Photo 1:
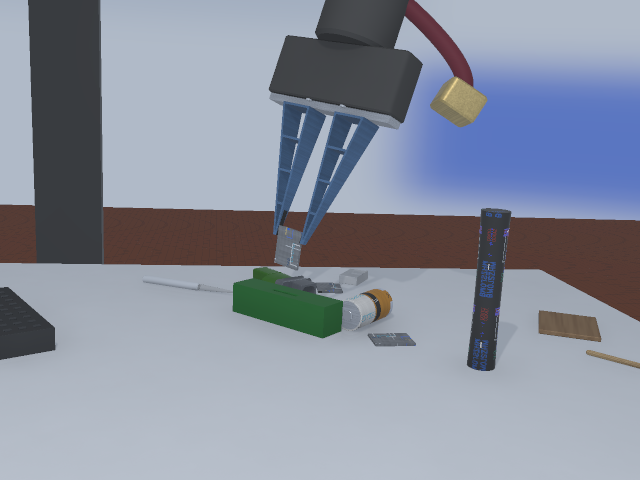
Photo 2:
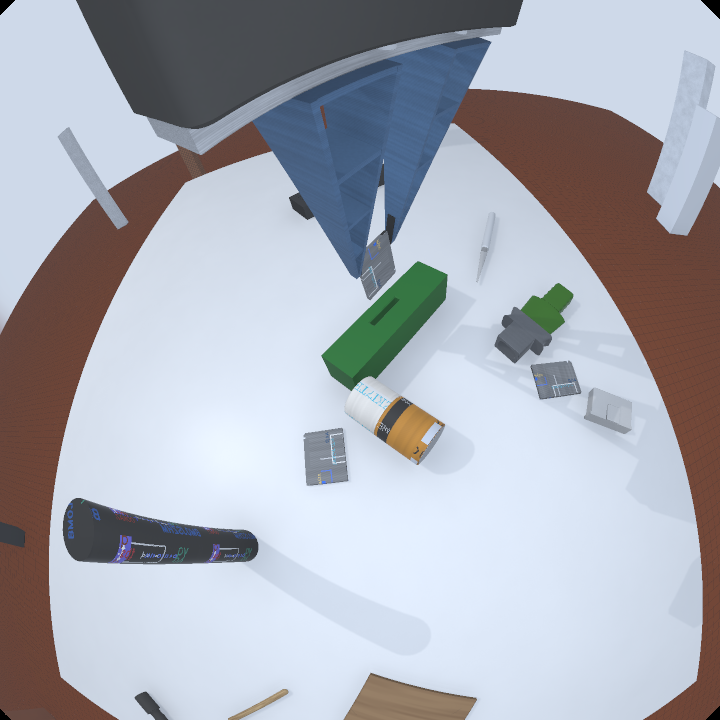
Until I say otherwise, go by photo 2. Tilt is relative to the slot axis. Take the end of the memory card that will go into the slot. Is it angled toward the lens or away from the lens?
Away from the lens
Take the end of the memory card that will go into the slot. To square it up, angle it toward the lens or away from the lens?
Toward the lens
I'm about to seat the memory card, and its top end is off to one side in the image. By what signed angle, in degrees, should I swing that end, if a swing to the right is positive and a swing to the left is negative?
5°
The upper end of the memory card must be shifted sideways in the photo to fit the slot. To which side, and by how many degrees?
Right, 5°
